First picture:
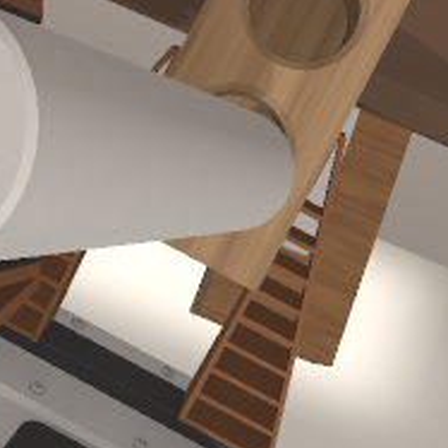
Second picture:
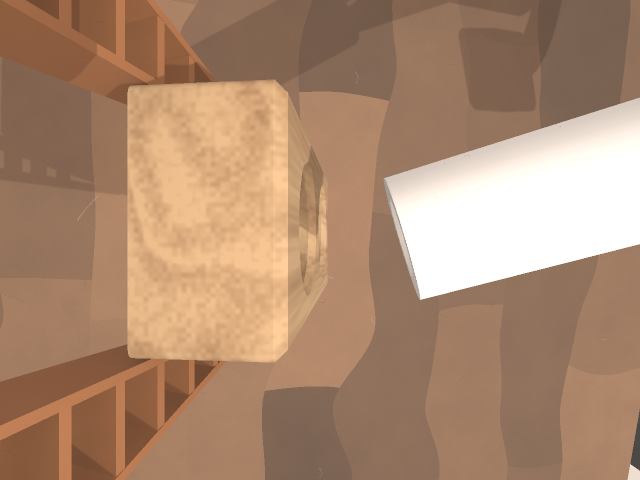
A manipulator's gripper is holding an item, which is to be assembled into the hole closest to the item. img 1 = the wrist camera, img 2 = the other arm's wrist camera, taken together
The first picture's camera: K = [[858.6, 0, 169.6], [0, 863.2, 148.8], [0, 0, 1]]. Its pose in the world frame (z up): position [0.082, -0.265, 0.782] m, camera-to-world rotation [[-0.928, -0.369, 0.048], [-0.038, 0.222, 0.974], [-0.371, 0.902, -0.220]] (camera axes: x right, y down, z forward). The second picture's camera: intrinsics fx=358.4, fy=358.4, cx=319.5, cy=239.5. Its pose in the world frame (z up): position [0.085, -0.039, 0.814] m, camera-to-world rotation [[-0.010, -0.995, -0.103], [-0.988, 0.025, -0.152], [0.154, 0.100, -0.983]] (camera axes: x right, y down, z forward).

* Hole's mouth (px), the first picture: (232, 146)
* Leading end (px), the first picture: (234, 169)
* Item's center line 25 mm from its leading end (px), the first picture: (202, 165)
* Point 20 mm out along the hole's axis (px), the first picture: (233, 146)
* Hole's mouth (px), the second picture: (309, 228)
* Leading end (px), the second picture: (401, 238)
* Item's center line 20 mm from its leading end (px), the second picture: (491, 212)
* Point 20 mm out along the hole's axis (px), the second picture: (391, 227)
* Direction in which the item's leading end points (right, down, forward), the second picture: [-0.95, 0.28, 0.16]
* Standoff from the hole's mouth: 22 mm
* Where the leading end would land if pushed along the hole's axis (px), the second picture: (306, 238)
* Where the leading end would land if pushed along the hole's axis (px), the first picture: (232, 167)
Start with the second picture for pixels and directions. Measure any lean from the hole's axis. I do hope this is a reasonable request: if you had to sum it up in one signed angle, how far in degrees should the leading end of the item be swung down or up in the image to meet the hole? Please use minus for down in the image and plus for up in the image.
+16°
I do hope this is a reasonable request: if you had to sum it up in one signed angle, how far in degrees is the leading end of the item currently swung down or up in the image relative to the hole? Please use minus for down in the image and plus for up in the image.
-16°
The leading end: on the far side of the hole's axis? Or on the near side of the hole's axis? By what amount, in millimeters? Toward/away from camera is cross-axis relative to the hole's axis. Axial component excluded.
Near side, 5 mm
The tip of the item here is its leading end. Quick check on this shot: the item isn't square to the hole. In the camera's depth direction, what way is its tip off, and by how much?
Away from the camera, 4°
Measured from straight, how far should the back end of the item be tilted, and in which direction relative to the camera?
4°, away from the camera
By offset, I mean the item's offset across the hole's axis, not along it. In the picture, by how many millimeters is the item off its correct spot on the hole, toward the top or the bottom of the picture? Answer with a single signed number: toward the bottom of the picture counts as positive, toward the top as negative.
+3 mm
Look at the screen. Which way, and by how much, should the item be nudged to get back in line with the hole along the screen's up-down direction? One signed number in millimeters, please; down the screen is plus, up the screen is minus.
-3 mm
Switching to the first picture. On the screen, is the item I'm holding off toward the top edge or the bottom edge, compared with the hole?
bottom
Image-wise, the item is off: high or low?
Low
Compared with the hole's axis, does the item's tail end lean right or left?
Left
